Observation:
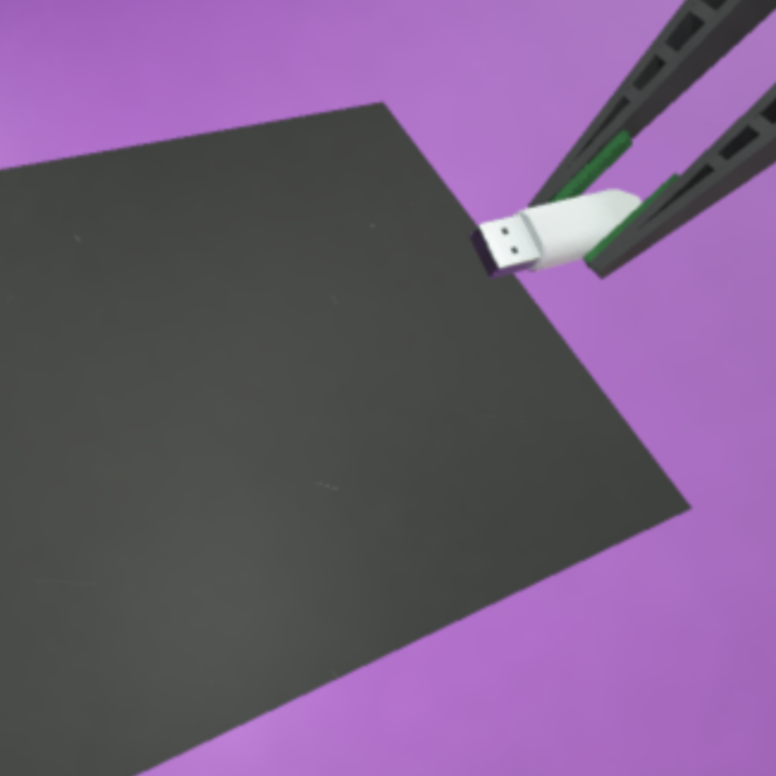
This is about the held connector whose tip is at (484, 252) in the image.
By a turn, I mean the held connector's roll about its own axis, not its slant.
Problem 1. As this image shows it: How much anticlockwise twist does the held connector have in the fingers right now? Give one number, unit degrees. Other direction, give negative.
-15
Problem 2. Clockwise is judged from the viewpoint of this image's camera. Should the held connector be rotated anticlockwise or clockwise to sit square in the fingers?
Anticlockwise
